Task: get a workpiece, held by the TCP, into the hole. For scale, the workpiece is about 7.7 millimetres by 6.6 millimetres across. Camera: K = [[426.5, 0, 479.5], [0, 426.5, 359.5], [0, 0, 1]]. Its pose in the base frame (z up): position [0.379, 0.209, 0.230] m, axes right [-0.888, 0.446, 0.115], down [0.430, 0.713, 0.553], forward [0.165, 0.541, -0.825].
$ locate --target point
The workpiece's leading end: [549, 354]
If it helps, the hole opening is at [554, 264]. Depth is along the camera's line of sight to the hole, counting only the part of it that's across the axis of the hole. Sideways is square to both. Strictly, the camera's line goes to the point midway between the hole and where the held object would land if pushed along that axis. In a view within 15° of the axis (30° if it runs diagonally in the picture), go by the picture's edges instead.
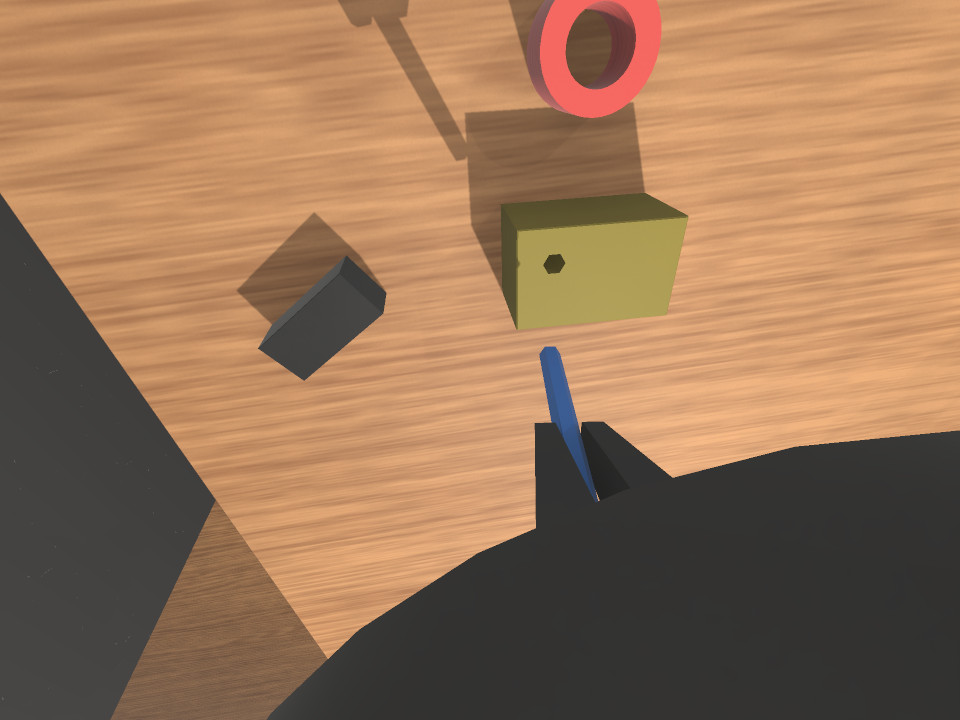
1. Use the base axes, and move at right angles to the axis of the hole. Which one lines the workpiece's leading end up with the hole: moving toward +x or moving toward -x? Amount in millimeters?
-x, 16.5 mm
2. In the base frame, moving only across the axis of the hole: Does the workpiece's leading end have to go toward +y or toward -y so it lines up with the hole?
-y
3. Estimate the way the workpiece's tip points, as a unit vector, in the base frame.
[-0.11, 0.07, -0.99]
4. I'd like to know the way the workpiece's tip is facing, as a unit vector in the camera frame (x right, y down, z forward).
[0.02, -0.55, 0.83]
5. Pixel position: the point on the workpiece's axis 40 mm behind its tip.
[566, 429]
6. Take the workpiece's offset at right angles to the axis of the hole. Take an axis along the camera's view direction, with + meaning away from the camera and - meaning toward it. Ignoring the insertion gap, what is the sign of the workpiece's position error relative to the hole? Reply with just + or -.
+
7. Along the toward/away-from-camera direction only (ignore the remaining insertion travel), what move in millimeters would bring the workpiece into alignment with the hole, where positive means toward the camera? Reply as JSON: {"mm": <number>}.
{"mm": 17.3}
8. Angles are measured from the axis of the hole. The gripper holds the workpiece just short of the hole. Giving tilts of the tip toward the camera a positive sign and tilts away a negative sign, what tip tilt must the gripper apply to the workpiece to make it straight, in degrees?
+4°
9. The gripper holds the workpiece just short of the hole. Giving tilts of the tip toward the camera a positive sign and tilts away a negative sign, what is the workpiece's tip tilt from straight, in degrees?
-4°
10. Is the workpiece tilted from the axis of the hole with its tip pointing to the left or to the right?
Right
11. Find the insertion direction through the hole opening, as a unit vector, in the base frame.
[0.00, 0.00, -1.00]
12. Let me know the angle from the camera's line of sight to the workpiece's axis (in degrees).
34 degrees
